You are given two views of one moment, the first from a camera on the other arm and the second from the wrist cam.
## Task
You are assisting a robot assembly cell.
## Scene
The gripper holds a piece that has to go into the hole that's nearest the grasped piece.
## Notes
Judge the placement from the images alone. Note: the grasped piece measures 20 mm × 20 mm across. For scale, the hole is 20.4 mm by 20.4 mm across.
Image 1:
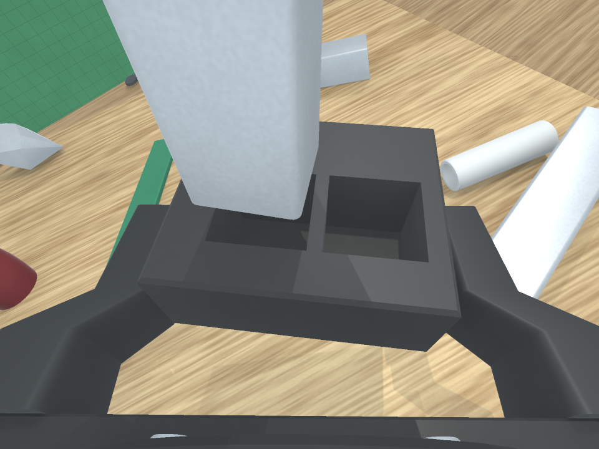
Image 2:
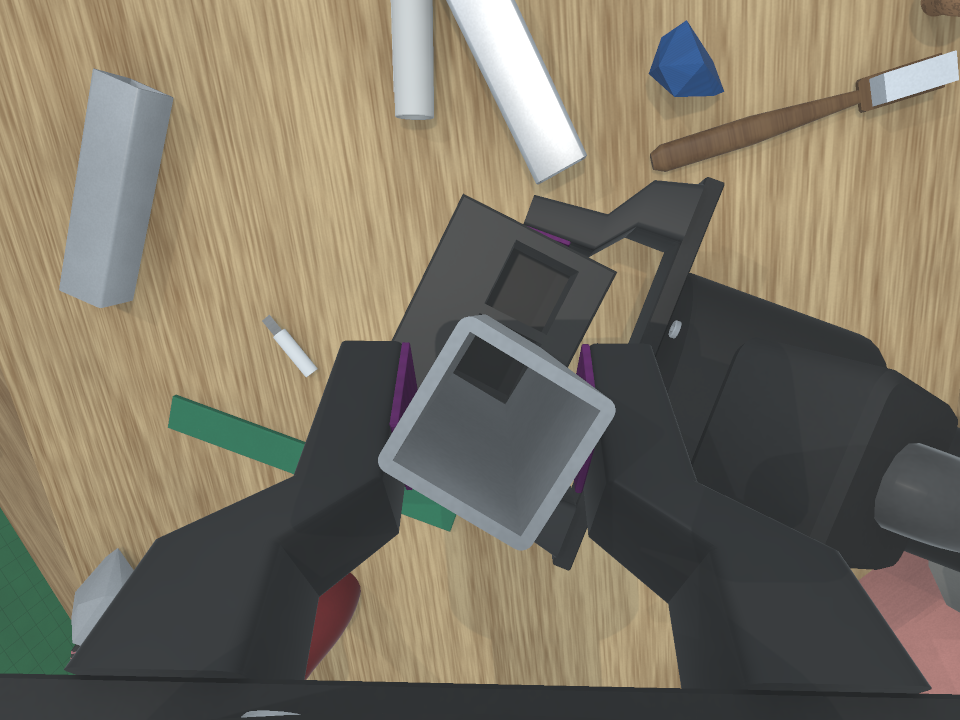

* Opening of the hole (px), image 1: (264, 205)
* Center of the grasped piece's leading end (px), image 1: (258, 170)
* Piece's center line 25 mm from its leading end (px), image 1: (235, 34)
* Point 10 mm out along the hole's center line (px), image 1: (258, 172)
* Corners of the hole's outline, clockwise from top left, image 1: (229, 167), (316, 174), (306, 250), (204, 240)
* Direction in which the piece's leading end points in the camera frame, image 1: [0.01, 0.57, 0.82]
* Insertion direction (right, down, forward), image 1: [0.01, 0.57, 0.82]
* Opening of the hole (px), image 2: (495, 359)
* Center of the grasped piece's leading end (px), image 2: (494, 362)
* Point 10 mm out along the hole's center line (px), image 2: (494, 362)
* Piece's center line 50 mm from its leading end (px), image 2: (495, 387)
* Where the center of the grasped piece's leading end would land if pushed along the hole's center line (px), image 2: (495, 359)
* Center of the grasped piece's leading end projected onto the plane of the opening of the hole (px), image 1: (264, 205)
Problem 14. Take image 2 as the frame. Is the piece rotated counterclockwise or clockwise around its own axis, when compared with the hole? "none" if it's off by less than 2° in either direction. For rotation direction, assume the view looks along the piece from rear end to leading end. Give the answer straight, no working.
Clockwise
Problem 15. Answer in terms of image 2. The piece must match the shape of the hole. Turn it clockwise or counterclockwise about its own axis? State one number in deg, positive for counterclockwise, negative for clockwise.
+4
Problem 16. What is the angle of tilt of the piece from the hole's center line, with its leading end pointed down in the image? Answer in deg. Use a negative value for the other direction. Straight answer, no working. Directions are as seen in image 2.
0
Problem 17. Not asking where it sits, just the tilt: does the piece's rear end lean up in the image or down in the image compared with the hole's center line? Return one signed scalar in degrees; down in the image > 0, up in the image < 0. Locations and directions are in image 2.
0
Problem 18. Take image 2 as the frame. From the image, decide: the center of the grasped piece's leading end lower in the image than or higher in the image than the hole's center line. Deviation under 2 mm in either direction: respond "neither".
neither
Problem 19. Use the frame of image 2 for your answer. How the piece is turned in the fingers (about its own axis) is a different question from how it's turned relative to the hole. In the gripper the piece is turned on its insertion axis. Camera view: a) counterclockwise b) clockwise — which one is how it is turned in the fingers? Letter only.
b
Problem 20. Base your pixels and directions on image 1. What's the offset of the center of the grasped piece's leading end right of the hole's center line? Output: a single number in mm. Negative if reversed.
0.0
